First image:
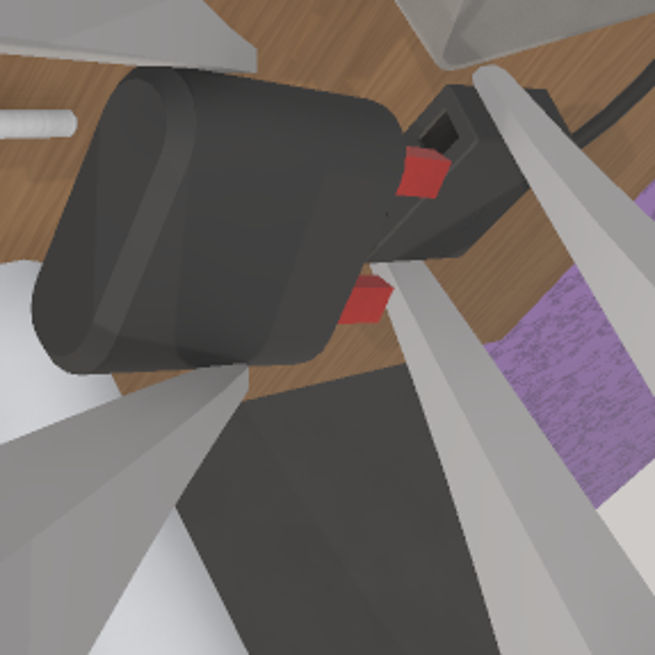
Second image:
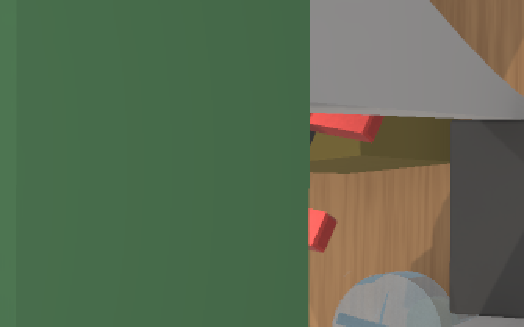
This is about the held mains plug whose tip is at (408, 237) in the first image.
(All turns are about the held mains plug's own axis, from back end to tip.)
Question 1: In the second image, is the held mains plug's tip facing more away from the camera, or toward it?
toward
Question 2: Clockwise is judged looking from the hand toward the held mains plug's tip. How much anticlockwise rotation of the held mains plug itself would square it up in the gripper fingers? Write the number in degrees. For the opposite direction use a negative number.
24.8
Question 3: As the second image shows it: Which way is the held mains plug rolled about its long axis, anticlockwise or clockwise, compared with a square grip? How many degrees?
24.8 degrees anticlockwise
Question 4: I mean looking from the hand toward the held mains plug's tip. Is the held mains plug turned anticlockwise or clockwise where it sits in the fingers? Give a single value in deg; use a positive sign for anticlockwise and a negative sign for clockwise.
-24.8
